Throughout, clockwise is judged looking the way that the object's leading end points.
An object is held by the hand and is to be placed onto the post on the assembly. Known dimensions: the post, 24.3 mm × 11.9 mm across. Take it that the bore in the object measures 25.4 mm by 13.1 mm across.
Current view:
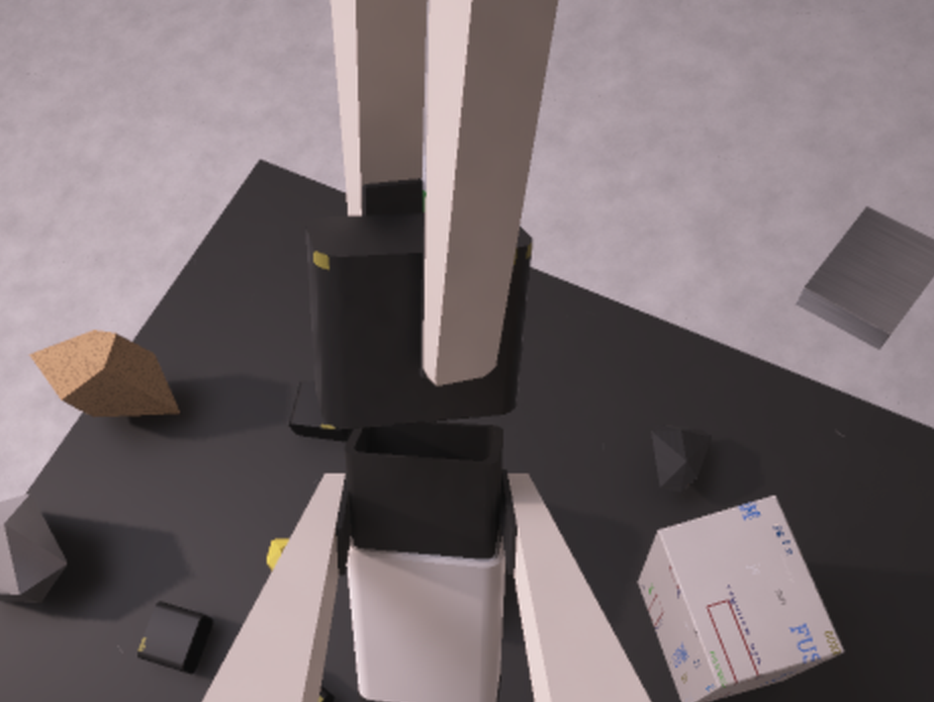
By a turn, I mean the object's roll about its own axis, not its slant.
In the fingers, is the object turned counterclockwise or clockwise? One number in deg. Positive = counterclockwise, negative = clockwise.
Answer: -12.9
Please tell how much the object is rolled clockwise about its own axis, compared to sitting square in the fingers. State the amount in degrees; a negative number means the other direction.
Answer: 12.9
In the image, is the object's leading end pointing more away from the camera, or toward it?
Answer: away
